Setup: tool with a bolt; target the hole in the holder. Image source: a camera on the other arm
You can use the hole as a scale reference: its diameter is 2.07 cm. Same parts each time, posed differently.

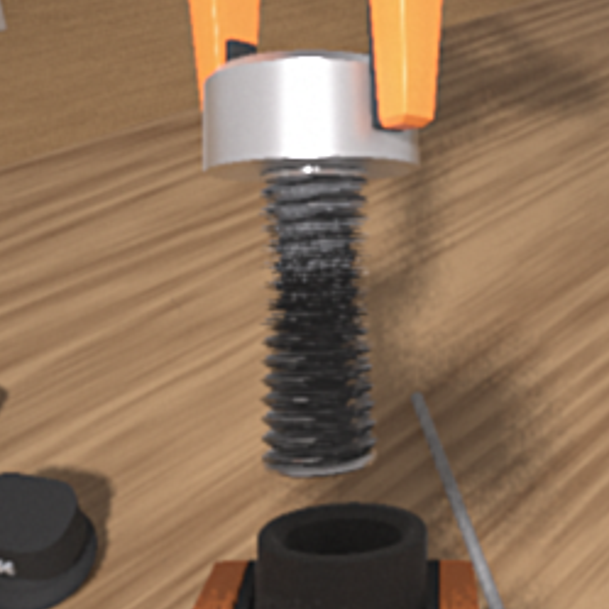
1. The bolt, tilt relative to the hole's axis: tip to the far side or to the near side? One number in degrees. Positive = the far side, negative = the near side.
-1
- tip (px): (320, 463)

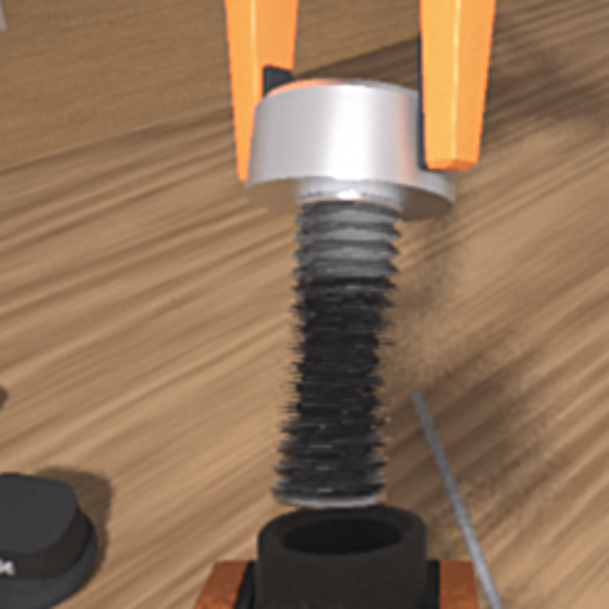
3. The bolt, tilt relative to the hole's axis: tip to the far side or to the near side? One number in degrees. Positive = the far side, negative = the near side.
-8
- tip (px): (328, 499)

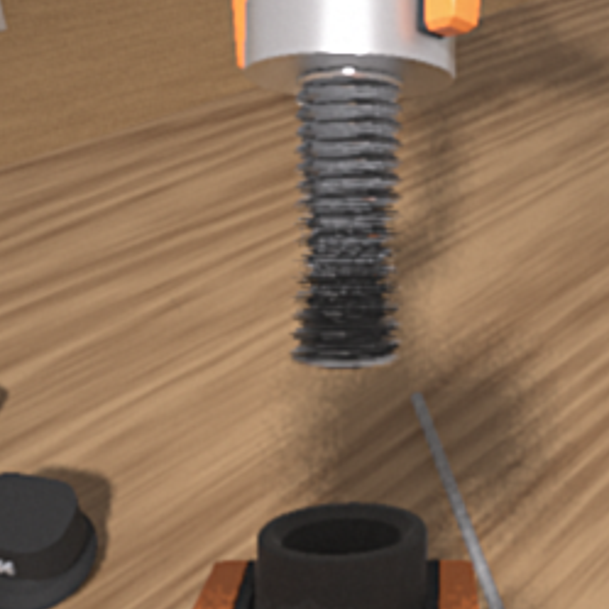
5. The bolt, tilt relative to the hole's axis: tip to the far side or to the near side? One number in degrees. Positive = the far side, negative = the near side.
0
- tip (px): (346, 361)

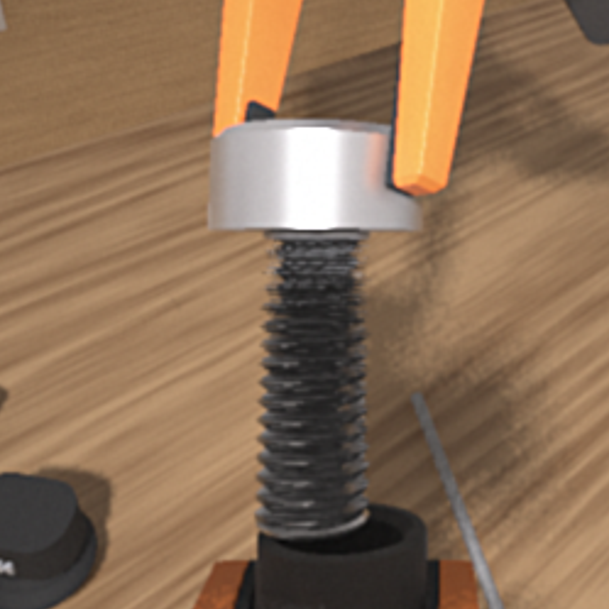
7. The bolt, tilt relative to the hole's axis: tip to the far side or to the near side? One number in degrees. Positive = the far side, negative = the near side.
0
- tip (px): (312, 521)

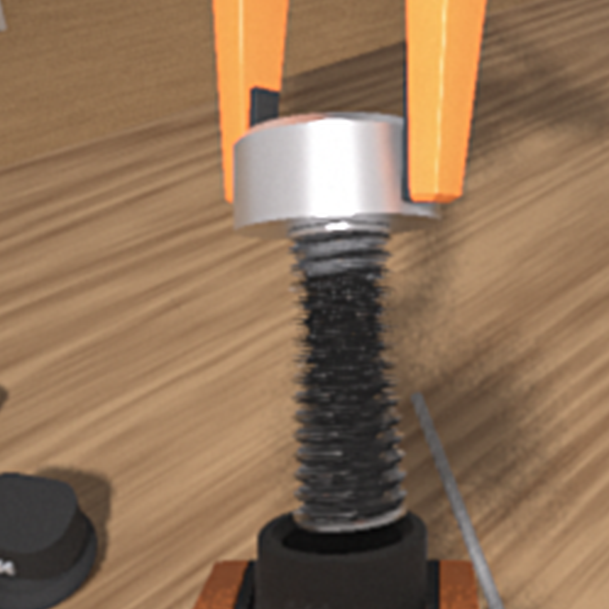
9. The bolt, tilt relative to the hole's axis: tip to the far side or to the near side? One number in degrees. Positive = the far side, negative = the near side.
-5
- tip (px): (351, 518)

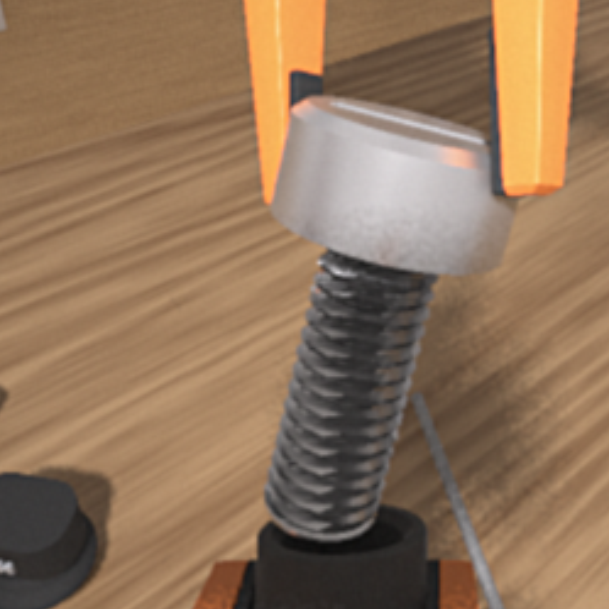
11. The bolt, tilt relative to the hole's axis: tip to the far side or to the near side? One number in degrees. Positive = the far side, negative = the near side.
18
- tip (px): (319, 506)

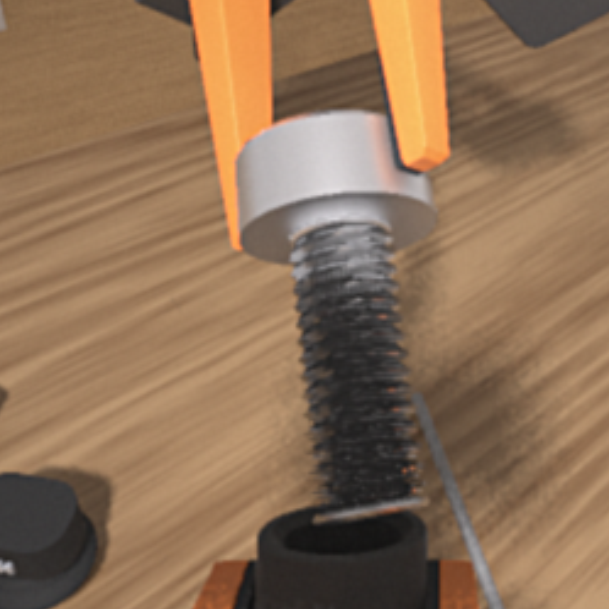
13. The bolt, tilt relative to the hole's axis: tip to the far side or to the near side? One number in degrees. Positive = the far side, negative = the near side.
-19
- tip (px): (372, 516)

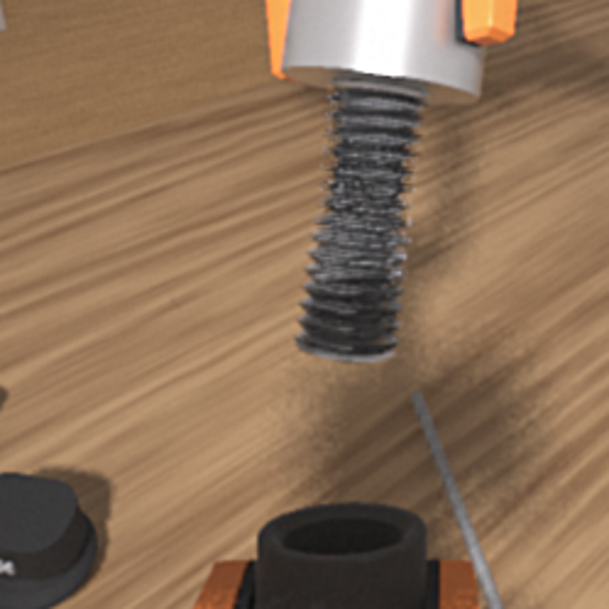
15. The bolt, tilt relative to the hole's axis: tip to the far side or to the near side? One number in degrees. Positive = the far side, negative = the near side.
6
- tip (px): (345, 351)
